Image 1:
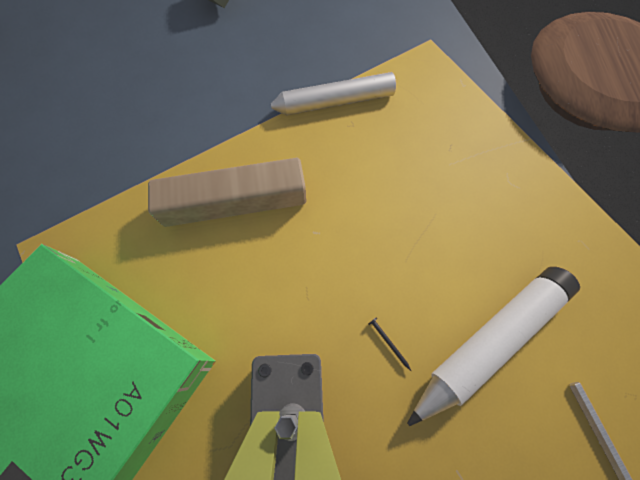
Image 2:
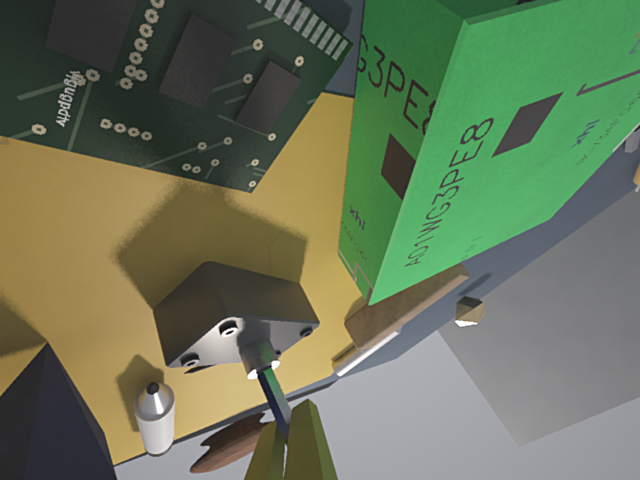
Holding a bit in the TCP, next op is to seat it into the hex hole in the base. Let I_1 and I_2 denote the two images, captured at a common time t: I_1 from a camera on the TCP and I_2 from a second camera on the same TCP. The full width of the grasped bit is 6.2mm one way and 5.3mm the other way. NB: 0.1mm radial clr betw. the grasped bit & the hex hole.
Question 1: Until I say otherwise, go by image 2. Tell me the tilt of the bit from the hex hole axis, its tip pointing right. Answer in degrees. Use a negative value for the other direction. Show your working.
Tip at (264, 371)
10 mm back along its center line: (277, 401)
If it were straight, that would be at (276, 401)
The difference has a component of 1.4 px right
At about 3.36 px/mm, that's 1.4 / 3.36 = 0.4 mm
Its rear end leans asin(0.4 / 10) = 2° that way, so its tip points left
Answer: -2
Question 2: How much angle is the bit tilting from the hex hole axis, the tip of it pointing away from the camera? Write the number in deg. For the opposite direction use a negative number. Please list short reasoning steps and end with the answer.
If it were straight, the bit would be seen about 75° from end-on
It's seen about 81° from end-on
Its rear end leans 81 - 75 = 6° farther from the camera, so its tip points closer to the camera
Answer: -6
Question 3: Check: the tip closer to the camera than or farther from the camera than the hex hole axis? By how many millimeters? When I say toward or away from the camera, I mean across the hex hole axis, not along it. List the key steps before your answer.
Tip at (264, 371), hex hole at (264, 369)
Gap along the axis ≈ 0.4 mm
Pushed straight in, it lands at (263, 369)
Its miss has a component of 0.1 px closer to the camera
Scale that way ≈ 0.82 px/mm
Offset = 0.1 / 0.82 = 0.1 mm
Answer: Closer, 0.1 mm
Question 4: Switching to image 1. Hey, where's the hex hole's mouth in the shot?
(290, 423)
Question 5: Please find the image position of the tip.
(290, 423)
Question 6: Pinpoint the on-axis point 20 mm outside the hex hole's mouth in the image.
(286, 433)
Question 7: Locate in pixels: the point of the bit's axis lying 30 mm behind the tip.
(286, 427)
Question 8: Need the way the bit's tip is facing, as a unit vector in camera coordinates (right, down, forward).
[-0.02, 0.44, 0.90]
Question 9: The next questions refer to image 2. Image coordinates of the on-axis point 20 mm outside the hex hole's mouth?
(288, 433)
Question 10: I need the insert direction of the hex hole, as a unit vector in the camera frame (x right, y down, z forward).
[-0.44, -0.75, 0.49]
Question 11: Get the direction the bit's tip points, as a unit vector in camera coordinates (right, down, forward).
[-0.47, -0.79, 0.39]
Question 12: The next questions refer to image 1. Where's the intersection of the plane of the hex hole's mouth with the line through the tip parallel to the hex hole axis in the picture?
(290, 423)
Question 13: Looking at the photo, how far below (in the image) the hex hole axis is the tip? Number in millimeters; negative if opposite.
0.1
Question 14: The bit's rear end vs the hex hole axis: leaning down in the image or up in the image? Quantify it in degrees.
Up, 6°
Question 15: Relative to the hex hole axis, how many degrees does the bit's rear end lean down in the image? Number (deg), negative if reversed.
-6
